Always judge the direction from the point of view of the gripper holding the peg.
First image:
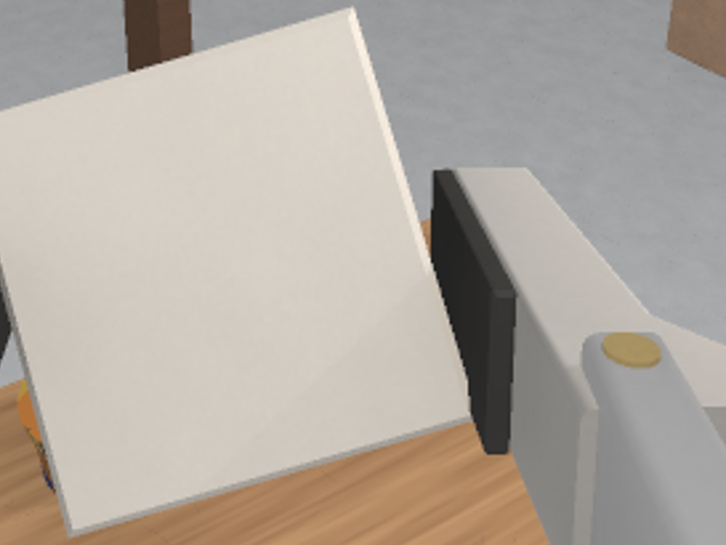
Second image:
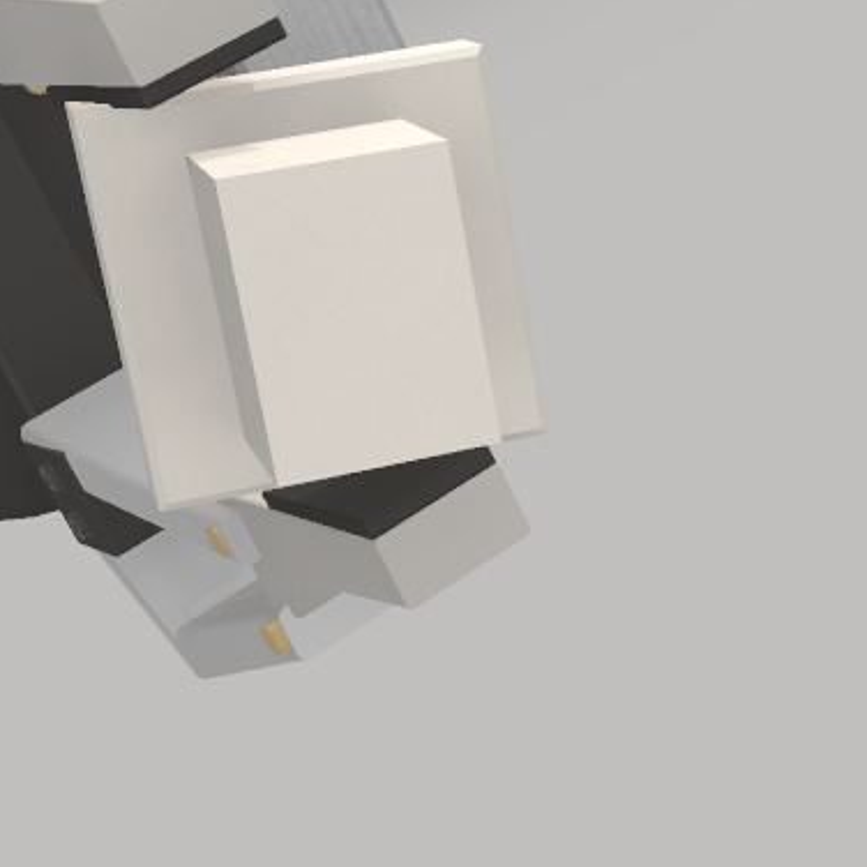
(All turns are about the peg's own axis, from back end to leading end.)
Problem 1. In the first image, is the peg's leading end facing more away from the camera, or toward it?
Away
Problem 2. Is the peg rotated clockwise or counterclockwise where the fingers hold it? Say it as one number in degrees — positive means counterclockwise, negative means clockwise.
+16
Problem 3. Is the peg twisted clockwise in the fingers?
No
